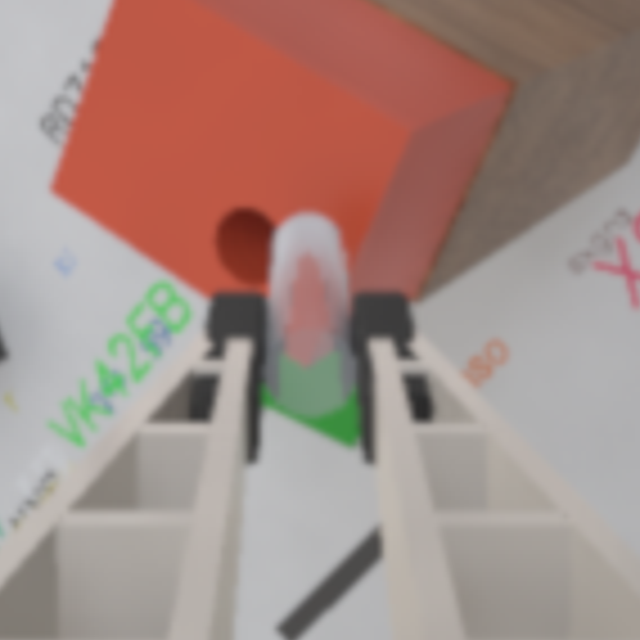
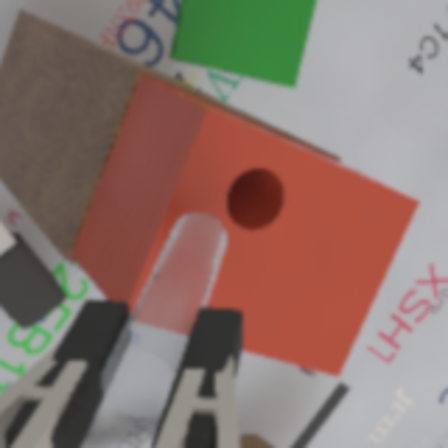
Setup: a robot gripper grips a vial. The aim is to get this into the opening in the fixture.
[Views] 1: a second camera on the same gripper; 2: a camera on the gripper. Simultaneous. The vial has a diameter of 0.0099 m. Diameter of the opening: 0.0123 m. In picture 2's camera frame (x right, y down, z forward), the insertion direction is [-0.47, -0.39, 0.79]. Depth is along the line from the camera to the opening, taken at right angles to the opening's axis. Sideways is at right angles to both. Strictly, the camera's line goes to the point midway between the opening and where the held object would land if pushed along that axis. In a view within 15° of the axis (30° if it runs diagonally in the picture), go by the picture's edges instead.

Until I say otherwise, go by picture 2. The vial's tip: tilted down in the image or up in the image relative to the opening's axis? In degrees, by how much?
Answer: up, 1°
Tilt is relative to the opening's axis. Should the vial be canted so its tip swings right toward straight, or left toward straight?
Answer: Left
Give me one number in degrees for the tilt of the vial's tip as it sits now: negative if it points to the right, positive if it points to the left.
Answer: -30°
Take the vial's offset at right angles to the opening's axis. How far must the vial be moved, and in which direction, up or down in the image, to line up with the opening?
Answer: 3.1 mm up
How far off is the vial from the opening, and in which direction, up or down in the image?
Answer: 3.1 mm down
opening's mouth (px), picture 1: (249, 246)
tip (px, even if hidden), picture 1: (308, 246)
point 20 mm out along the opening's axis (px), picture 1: (173, 284)
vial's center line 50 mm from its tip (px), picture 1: (309, 360)
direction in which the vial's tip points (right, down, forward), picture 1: [0.00, -0.17, 0.98]
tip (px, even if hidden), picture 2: (200, 236)
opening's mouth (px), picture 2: (255, 199)
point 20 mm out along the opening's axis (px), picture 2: (303, 230)
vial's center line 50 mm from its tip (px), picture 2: (145, 369)
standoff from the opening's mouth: 6.6 mm
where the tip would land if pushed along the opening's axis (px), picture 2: (187, 226)
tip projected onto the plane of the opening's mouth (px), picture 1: (330, 234)
